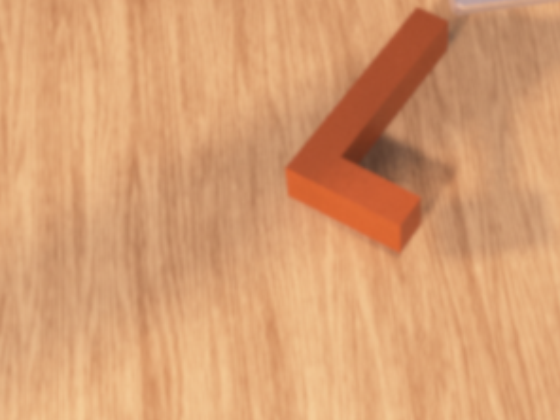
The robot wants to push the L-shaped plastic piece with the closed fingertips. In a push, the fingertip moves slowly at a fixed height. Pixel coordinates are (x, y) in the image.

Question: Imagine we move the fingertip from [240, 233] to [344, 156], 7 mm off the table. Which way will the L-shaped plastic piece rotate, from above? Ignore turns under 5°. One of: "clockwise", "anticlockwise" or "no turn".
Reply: no turn
